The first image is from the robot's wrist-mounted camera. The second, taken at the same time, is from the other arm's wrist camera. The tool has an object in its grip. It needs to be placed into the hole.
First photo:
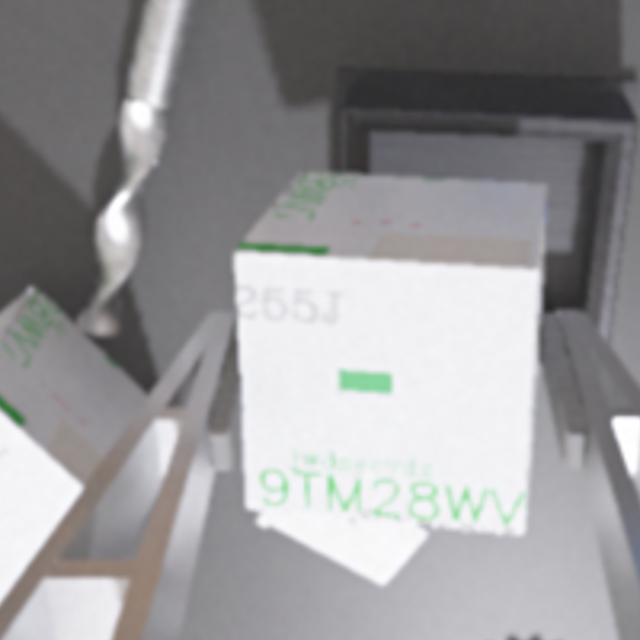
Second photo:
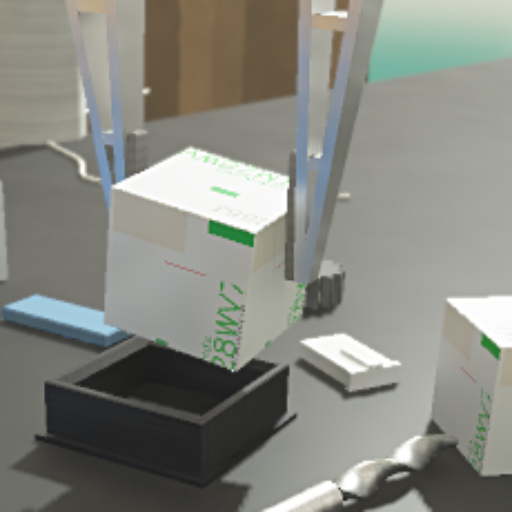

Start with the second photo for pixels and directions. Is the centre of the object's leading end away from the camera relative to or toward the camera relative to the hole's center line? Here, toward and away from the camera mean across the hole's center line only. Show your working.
The second photo: leading end at [205, 320], hole at [170, 372]
The first photo: leading end at [419, 292], hole at [481, 249]
Let g be the gap along the axis, d the offset away from the second photo's camera, and s the offset to the right in the second photo
s ≈ 8.2 mm
In the second photo it looks 12.2 mm out along the axis: 0.93 g + 0.37 d - 0.01 s = 12.2
In the first photo it looks 5.2 mm out along the axis: 0.43 g + 0.84 d + 0.33 s = 5.2
Solving: g = 15.1 mm, d = -4.8 mm
Answer: Toward

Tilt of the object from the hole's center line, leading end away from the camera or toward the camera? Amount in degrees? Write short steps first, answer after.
Leading end at [205, 320]
30 mm back along its center line: [219, 197]
If it were straight, that would be at [208, 191]
The difference has a component of 4.3 px toward the camera
At about 1.07 px/mm, that's 4.3 / 1.07 = 4.0 mm
Its rear end leans asin(4.0 / 30) = 8° that way, so its leading end points away from the camera
Answer: Away, 8 degrees

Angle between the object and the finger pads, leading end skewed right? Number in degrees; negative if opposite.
-9

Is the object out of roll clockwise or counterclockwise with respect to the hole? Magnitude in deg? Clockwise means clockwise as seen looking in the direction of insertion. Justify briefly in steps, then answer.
Across its leading end, its midline runs from [142, 298] to [270, 343]
Matched to the hole, that would run from [144, 297] to [269, 344]
So it's rolled about 2° counterclockwise
Answer: Counterclockwise, 2 degrees

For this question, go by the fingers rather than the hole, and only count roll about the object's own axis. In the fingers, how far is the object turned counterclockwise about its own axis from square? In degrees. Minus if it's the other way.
0

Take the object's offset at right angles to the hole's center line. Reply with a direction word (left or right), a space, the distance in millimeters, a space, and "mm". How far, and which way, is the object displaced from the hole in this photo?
right 8.2 mm

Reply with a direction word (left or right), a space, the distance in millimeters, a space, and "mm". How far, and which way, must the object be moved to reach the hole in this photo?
left 8.2 mm

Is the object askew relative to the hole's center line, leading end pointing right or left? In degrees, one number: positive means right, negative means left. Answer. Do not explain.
-4

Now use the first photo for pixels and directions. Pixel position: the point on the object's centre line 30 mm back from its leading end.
[386, 387]

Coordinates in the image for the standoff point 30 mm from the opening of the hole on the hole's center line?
[491, 346]

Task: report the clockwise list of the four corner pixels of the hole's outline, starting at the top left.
[369, 136], [609, 145], [584, 353], [363, 344]

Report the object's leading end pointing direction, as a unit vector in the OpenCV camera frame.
[0.16, -0.35, 0.92]

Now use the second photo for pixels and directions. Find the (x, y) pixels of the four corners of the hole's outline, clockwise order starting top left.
[67, 379], [149, 337], [268, 365], [195, 413]

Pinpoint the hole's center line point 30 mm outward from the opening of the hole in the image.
[171, 251]

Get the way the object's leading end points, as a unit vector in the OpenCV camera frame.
[-0.13, 0.80, 0.58]

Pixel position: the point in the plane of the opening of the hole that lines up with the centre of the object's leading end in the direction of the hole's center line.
[204, 380]

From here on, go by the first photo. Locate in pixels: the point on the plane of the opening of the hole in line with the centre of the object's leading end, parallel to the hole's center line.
[420, 248]
